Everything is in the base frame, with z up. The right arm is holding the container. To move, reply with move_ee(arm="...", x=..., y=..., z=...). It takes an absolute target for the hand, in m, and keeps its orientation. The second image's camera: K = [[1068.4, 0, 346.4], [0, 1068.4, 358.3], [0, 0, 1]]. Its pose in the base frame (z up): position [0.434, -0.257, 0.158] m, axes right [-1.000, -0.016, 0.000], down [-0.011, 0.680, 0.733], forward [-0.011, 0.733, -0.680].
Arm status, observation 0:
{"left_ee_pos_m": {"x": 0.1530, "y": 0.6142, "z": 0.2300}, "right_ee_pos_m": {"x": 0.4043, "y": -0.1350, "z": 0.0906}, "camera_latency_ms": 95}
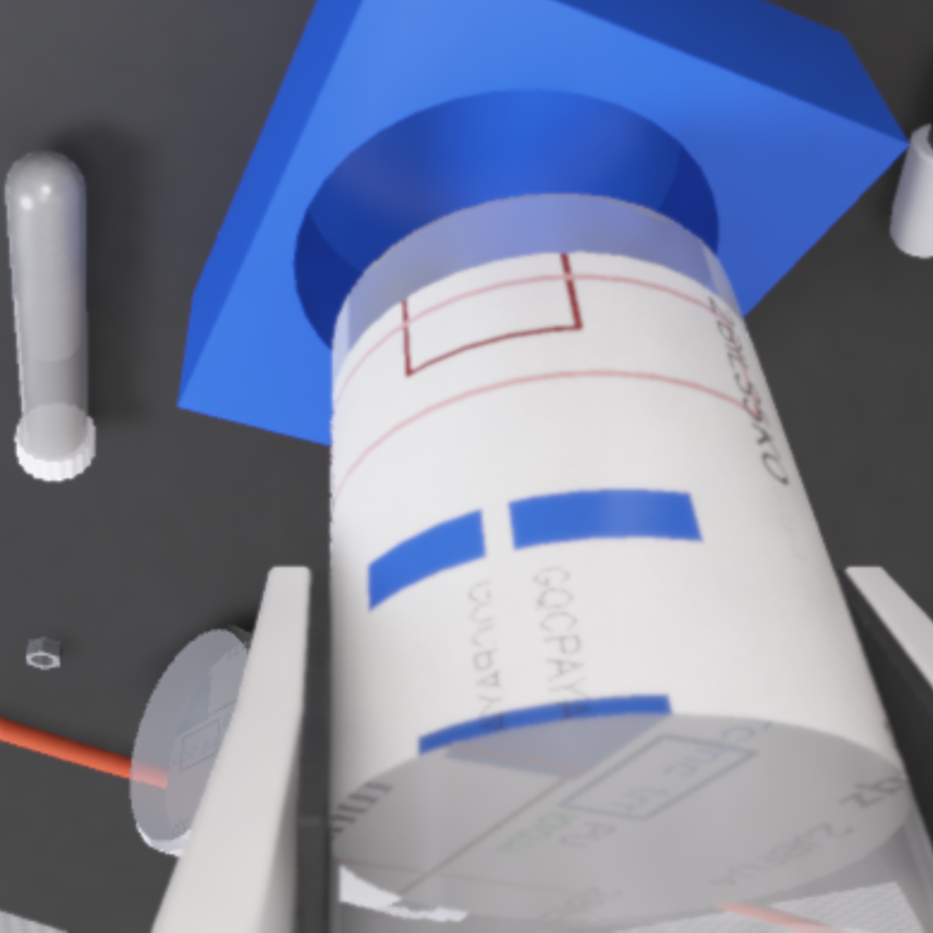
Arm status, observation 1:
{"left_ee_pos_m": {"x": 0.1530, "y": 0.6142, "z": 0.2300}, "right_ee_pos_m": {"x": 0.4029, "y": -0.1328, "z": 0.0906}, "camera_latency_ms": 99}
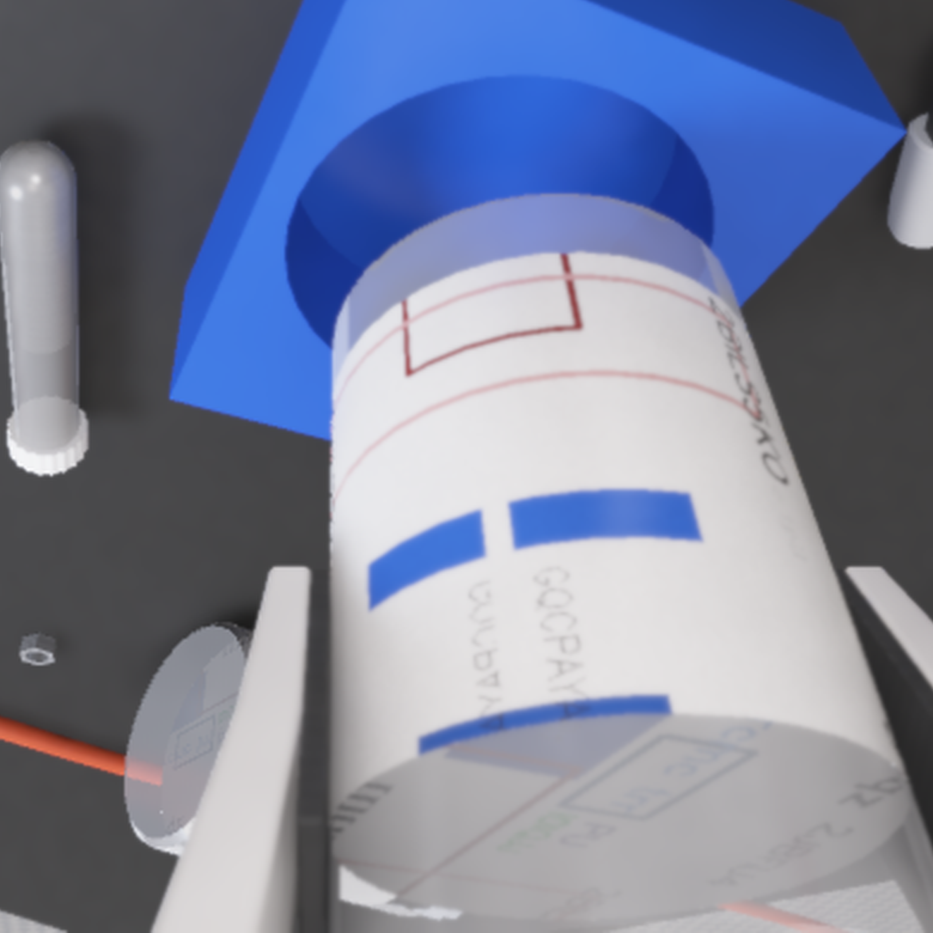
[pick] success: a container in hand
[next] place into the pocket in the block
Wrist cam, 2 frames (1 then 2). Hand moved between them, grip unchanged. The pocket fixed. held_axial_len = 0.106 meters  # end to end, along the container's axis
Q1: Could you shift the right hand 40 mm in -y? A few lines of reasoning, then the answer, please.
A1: Now at {"x": 0.4029, "y": -0.1328, "z": 0.0906}
Move by {"x": 0.0000, "y": -0.0400, "z": 0.0000}
x: 0.4029 + 0.0000 = 0.4029
y: -0.1328 - 0.0400 = -0.1728
z: 0.0906 + 0.0000 = 0.0906
=> move_ee(arm="right", x=0.4029, y=-0.1728, z=0.0906)

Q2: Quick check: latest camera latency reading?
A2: 99 ms
